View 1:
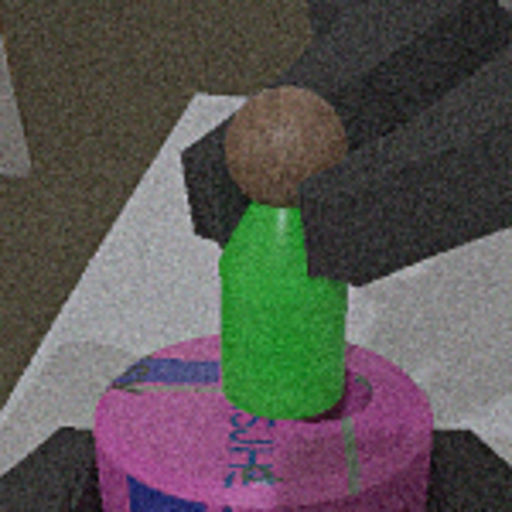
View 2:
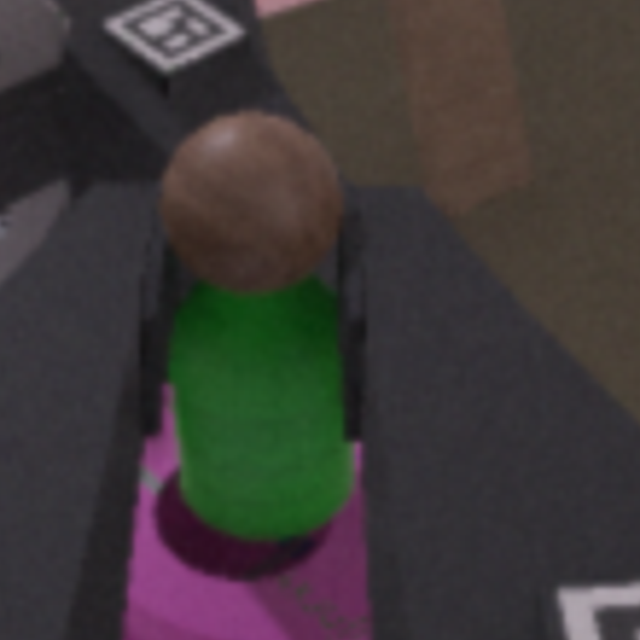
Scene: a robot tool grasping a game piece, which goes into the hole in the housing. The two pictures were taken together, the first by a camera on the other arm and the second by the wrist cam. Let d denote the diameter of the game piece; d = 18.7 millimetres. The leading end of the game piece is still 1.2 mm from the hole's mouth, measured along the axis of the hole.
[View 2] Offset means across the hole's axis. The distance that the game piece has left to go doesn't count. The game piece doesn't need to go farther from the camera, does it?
No, it doesn't.
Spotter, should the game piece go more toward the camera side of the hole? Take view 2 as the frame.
Yes
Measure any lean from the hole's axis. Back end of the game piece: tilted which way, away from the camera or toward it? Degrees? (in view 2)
Away from the camera, 2°
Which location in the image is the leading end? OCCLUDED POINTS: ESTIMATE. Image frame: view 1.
(282, 388)
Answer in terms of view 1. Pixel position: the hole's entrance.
(312, 391)
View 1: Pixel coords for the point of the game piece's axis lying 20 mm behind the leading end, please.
(284, 269)
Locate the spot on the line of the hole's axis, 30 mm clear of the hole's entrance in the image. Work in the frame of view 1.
(315, 205)
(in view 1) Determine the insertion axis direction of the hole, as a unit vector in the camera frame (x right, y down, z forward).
[0.00, 0.97, 0.26]
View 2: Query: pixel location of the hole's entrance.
(243, 510)
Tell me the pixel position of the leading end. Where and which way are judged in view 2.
(268, 476)
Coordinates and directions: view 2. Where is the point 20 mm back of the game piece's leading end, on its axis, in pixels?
(260, 344)
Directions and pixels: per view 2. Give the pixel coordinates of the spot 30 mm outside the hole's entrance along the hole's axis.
(240, 312)
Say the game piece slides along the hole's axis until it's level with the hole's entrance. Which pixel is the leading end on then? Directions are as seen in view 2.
(268, 483)
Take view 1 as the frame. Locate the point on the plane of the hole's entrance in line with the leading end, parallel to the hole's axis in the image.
(282, 394)
